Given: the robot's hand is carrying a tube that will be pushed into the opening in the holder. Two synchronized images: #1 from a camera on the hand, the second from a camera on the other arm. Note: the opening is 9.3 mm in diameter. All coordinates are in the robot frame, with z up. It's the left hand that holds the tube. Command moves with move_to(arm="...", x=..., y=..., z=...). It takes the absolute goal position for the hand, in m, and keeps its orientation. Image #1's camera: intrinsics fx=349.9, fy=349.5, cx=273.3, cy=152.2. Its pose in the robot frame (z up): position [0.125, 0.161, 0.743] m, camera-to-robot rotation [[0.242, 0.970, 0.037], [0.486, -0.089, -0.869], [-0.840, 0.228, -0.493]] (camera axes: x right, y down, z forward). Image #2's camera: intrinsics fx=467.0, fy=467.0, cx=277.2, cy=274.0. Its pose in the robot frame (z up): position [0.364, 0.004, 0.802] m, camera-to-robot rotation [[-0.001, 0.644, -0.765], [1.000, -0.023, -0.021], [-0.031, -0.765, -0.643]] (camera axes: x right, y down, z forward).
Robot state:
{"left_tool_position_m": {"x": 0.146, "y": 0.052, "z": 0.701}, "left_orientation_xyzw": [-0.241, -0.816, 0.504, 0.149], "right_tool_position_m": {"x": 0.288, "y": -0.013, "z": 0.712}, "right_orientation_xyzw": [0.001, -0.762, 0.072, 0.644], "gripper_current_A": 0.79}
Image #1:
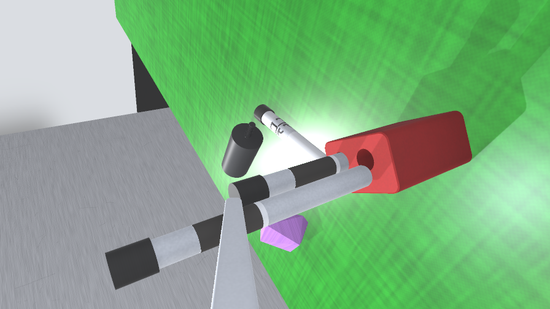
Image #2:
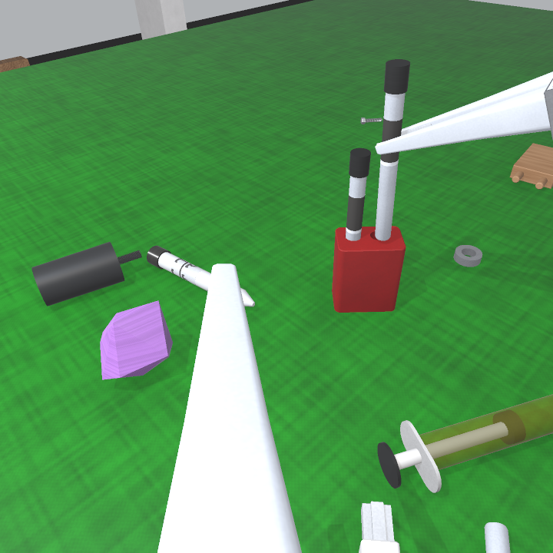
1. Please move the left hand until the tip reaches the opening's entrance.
move_to(arm="left", x=0.140, y=0.051, z=0.698)

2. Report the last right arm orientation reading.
[0.001, -0.762, 0.072, 0.644]
